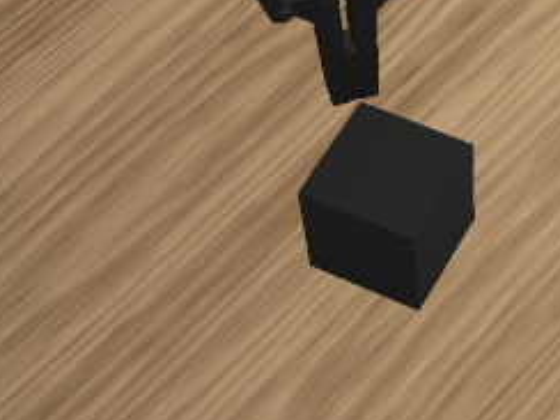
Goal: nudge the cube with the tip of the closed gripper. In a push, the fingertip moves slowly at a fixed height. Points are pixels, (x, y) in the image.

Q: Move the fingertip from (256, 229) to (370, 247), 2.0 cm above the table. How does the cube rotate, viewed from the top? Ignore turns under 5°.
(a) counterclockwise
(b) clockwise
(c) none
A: a
